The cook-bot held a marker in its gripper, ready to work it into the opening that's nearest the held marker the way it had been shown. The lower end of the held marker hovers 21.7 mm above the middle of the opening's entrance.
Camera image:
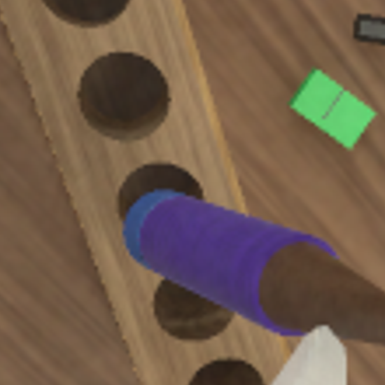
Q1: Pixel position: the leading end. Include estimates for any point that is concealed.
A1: (161, 229)
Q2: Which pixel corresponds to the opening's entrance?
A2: (161, 204)
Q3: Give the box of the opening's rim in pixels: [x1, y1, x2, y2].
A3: [116, 162, 204, 245]
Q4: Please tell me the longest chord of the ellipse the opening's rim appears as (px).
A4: 88
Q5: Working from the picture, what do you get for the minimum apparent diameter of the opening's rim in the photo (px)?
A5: 83
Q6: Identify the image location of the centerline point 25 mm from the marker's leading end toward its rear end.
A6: (210, 249)
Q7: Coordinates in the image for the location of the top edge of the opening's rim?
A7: (158, 162)
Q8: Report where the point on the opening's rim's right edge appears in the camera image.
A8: (204, 201)
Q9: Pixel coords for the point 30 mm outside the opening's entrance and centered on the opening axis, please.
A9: (168, 235)
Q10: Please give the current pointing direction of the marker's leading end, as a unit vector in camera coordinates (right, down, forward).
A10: [-0.60, -0.19, 0.78]
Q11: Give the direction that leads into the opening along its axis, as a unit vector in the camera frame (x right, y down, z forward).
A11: [-0.30, -0.28, 0.91]
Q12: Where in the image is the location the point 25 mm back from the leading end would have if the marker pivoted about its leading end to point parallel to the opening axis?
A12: (167, 260)
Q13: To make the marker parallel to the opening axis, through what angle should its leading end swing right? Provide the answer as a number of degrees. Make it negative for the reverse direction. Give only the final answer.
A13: +19
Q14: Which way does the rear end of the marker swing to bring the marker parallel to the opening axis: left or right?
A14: Left
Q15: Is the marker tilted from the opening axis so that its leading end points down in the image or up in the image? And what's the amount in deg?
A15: 3° down
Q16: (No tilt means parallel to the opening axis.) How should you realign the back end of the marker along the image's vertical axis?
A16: Tilt it down
